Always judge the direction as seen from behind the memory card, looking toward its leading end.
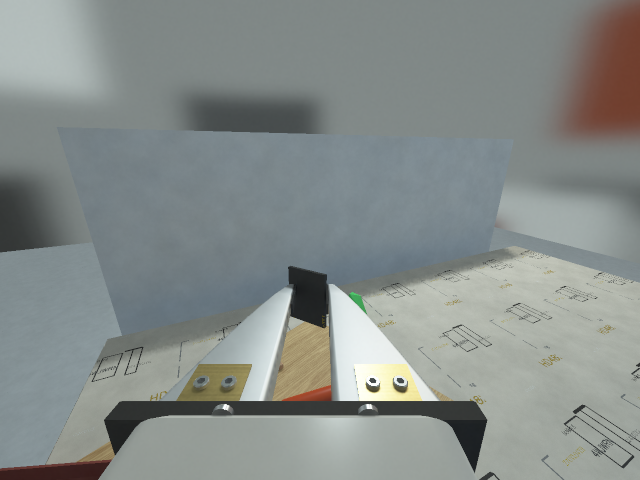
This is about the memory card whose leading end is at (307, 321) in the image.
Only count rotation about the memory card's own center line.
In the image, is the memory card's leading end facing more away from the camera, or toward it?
away

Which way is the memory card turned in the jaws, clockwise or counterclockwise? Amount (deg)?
clockwise, 31°
